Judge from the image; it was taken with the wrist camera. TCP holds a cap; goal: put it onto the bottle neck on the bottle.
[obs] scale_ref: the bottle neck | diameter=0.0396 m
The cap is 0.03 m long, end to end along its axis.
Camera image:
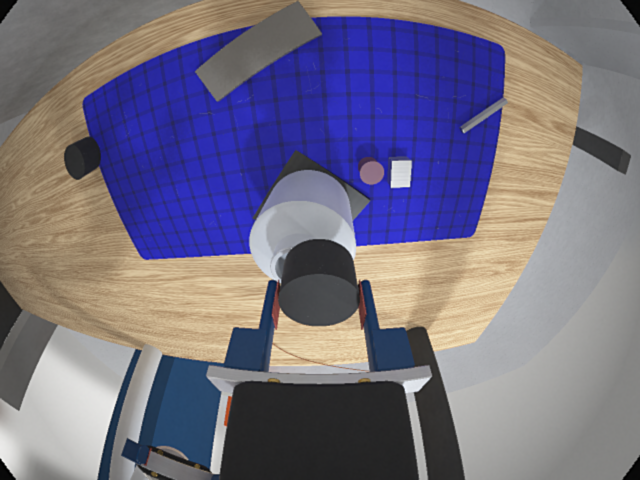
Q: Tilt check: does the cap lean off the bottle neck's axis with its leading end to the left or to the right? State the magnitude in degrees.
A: left, 3°

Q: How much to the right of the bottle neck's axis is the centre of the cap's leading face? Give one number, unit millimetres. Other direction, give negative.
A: 13

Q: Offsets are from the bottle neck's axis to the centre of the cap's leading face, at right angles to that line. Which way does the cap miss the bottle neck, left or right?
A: right

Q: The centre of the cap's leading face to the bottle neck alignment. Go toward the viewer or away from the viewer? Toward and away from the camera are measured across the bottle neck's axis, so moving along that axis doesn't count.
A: away

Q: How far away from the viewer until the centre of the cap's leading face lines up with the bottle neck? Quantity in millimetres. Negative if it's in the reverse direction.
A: 11
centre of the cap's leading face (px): [319, 267]
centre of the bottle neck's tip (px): [298, 270]
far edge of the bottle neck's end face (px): [296, 289]
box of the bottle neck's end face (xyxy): [271, 247, 326, 289]
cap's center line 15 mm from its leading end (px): [319, 284]
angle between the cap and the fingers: 0°
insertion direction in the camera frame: [0.04, -0.56, 0.83]
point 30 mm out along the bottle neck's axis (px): [292, 303]
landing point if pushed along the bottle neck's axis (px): [319, 260]
